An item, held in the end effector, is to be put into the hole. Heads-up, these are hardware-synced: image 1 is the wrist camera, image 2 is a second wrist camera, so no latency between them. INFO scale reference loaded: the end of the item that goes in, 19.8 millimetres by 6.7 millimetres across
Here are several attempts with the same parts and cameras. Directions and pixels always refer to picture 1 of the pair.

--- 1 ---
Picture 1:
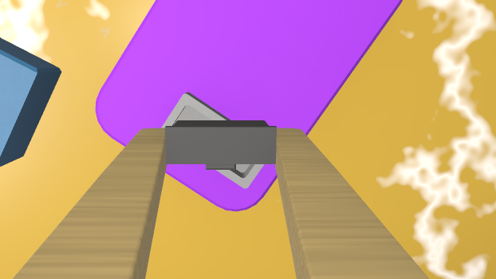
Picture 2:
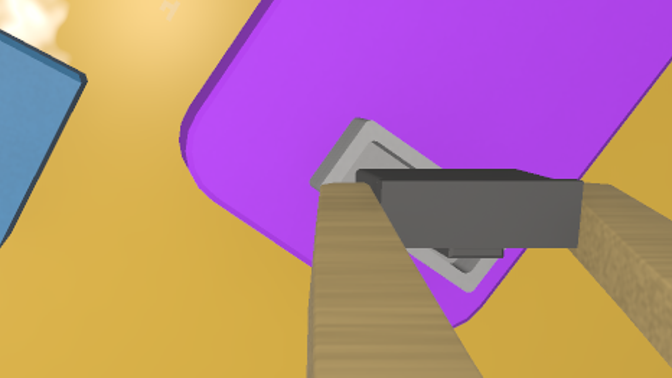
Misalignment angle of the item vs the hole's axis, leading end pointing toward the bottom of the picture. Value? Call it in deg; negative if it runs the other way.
0

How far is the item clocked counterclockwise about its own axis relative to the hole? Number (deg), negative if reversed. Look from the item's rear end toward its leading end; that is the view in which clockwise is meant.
34

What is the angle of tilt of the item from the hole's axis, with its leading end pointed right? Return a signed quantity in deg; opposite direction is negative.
-1

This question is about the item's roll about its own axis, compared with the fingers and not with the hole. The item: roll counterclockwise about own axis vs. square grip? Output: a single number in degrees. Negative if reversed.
0

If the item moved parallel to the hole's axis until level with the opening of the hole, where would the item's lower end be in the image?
(220, 134)

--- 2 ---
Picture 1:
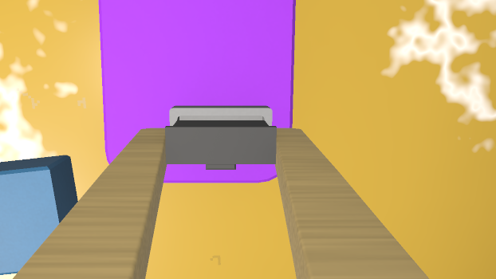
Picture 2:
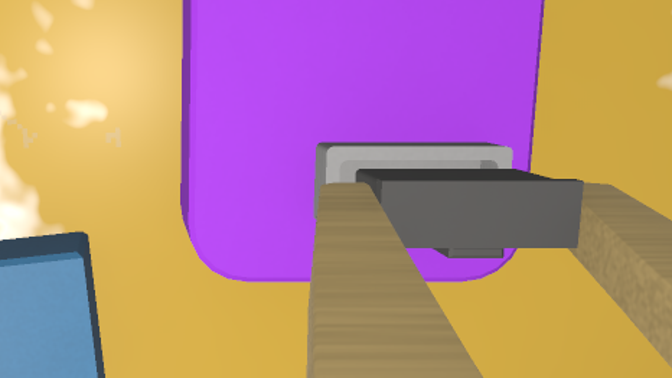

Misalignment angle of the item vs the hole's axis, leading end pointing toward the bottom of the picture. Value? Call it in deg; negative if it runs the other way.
0

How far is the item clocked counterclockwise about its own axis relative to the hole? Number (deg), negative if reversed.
0

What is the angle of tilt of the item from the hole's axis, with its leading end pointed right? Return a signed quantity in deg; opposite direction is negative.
0

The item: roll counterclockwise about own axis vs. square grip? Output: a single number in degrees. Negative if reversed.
0

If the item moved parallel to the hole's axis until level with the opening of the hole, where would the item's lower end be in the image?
(220, 131)
